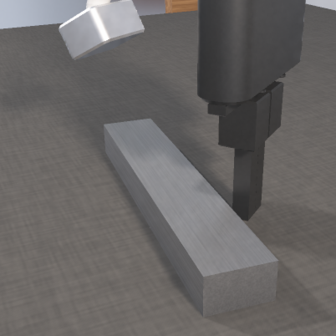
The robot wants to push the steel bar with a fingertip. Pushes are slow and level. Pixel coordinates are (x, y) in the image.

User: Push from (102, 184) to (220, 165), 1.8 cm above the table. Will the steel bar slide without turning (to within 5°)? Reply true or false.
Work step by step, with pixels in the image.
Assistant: In the image, it goes mostly right.
The center of mass is at (170, 192). Projected to the push's height, it's at (169, 185).
The push's line passes above the center of mass.
Pushing right, above the center of mass, turns it clockwise.
Answer: false
